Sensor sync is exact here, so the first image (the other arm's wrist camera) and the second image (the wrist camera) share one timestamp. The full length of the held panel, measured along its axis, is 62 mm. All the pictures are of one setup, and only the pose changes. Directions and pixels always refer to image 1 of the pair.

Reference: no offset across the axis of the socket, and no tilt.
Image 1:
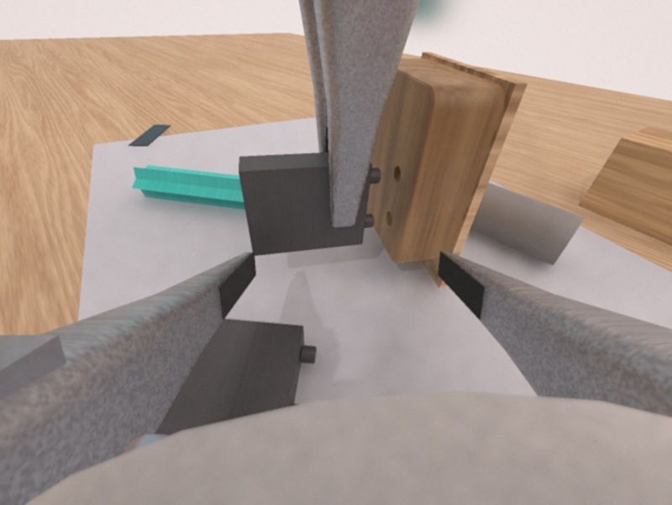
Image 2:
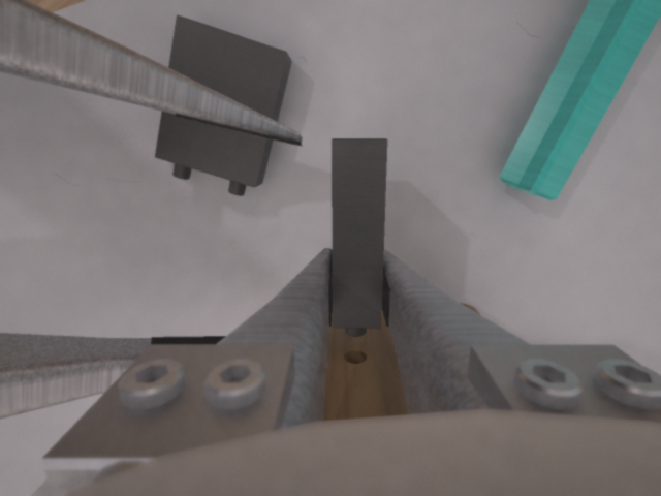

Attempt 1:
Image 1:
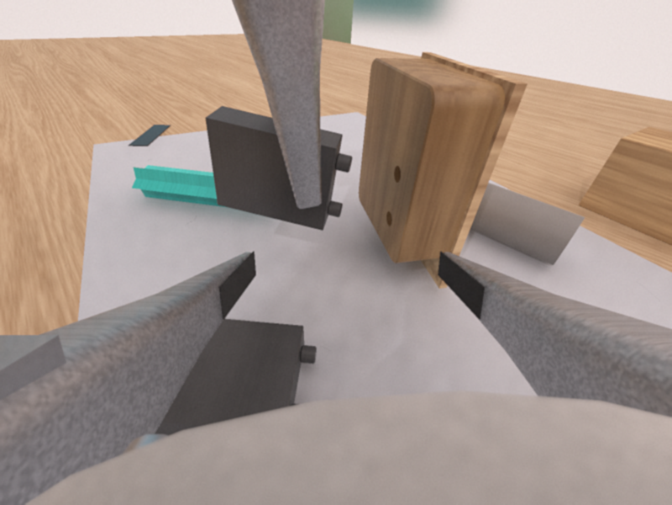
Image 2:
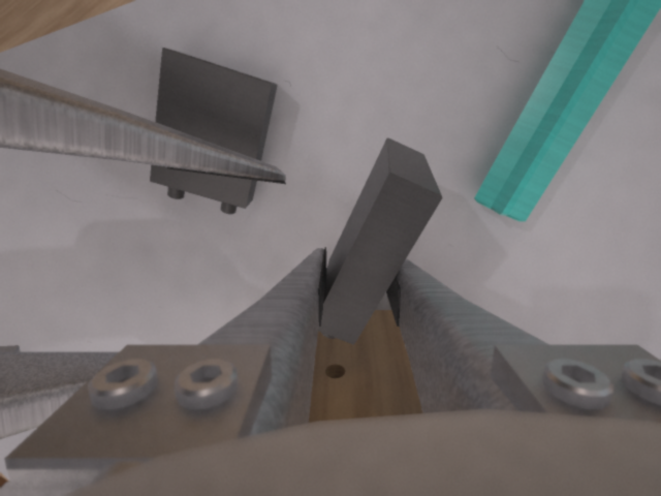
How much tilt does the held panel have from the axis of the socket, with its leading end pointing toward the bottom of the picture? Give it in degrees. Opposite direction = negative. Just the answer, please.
18
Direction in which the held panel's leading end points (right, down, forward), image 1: [0.97, 0.24, -0.03]

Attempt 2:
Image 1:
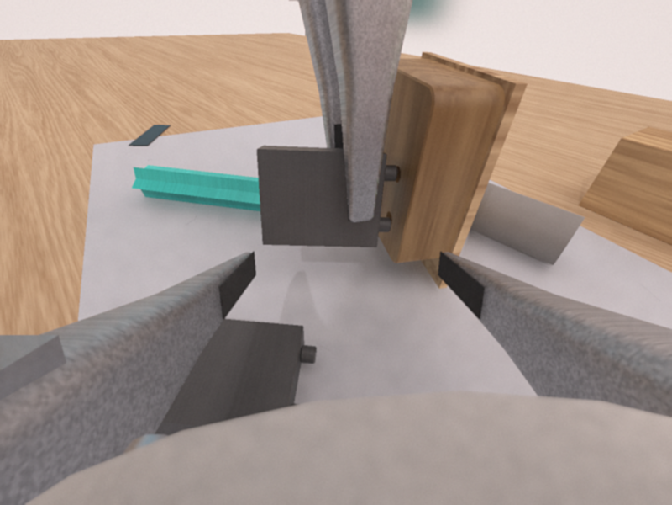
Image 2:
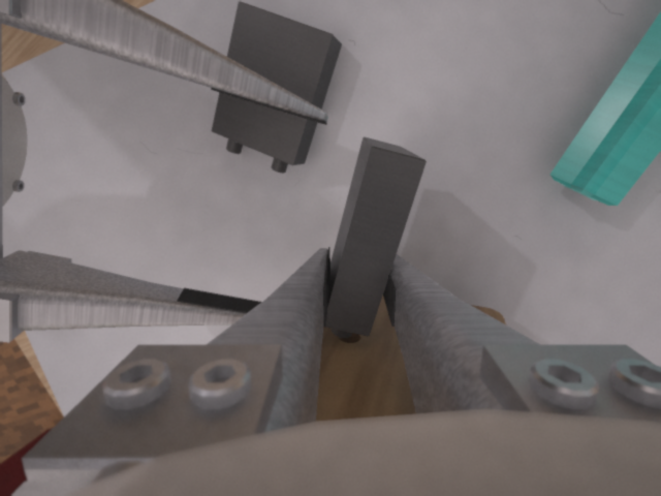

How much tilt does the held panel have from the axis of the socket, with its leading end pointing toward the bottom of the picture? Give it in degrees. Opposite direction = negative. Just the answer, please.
6
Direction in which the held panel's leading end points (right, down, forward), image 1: [1.00, 0.02, 0.05]
